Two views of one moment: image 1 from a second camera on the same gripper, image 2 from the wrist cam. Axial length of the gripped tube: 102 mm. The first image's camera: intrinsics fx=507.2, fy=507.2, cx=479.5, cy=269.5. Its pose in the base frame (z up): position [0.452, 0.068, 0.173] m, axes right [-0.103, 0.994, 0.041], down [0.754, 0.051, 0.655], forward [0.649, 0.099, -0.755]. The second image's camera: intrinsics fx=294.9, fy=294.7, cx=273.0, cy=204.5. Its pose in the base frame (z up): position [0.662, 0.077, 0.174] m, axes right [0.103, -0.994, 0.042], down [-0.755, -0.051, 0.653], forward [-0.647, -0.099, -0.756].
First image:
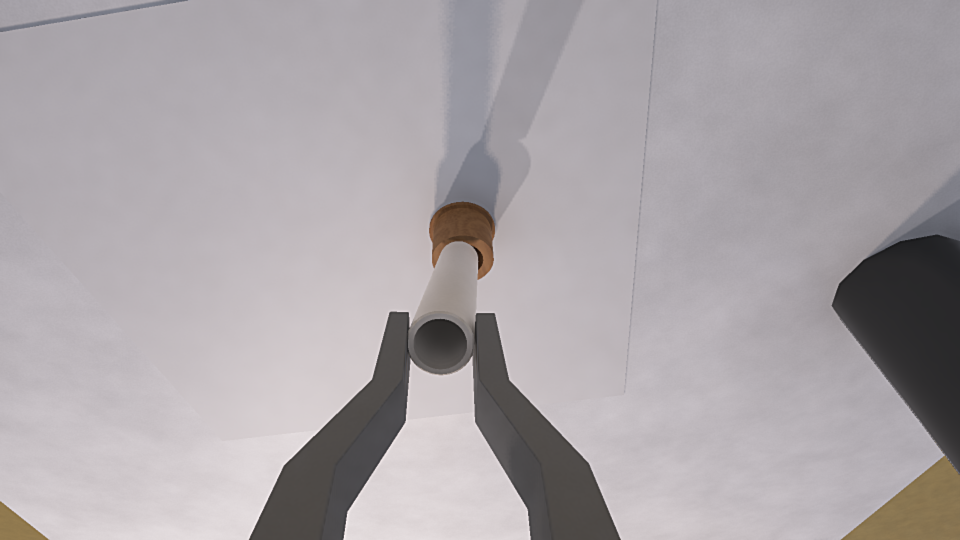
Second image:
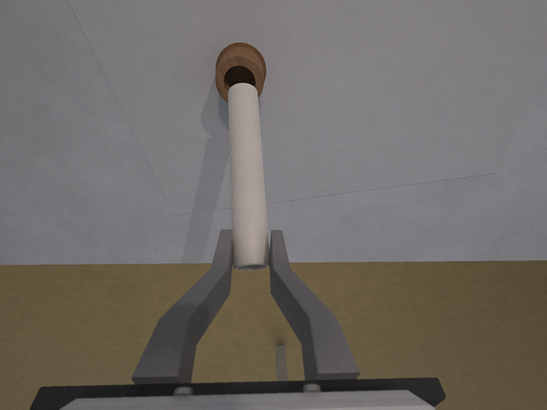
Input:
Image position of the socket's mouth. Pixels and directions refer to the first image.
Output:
x=462, y=260
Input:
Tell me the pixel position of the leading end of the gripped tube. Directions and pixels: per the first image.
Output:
x=458, y=260
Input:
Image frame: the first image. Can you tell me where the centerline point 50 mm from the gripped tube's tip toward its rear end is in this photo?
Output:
x=452, y=289
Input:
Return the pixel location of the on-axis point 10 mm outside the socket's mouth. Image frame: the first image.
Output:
x=463, y=274
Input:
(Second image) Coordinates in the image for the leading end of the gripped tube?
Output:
x=242, y=94
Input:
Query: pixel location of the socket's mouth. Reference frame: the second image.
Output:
x=239, y=82
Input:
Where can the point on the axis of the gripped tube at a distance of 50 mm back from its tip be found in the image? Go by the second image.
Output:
x=246, y=169
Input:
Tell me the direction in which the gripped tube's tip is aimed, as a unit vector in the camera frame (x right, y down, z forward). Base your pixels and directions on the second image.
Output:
[-0.08, -0.93, 0.36]
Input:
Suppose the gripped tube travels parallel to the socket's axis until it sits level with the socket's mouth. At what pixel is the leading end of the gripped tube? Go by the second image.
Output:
x=243, y=90
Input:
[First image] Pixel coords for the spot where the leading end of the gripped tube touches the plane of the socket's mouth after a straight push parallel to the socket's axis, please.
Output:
x=458, y=252
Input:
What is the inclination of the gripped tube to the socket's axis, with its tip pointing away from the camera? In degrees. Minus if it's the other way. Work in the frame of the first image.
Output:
28
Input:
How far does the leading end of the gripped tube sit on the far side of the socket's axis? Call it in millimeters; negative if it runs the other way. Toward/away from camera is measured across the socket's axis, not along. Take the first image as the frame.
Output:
-4.7
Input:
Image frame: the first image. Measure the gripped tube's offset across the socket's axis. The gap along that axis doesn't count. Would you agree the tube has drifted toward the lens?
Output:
Yes
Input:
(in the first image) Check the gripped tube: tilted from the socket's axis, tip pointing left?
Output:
No
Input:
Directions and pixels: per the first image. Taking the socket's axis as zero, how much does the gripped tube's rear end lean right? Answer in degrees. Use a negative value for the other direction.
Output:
-3
